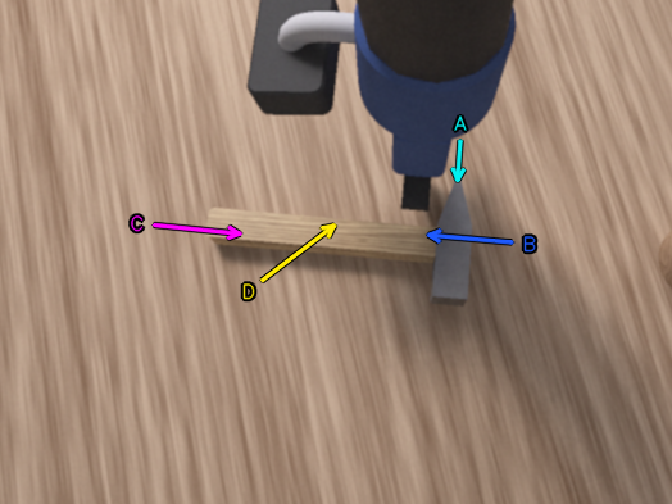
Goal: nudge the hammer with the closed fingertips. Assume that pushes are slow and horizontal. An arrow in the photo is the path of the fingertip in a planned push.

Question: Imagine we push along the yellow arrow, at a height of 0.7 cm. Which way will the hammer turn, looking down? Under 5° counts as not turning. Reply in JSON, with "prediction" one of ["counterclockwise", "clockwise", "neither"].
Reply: {"prediction": "clockwise"}
